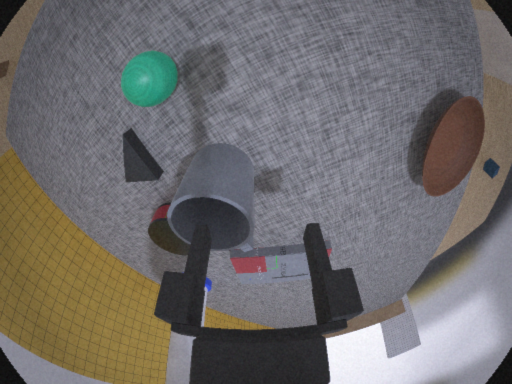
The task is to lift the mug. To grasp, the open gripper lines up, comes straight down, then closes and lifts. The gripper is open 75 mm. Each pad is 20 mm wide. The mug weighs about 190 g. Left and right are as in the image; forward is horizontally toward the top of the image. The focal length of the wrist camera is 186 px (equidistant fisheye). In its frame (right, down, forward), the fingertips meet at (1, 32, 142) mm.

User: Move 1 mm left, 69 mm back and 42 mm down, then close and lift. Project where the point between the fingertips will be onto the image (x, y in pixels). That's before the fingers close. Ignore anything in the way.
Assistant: (255, 240)

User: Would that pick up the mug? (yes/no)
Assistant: no

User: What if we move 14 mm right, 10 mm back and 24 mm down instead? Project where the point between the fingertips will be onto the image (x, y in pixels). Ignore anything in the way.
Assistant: (271, 218)

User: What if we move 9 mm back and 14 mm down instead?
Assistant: (257, 226)
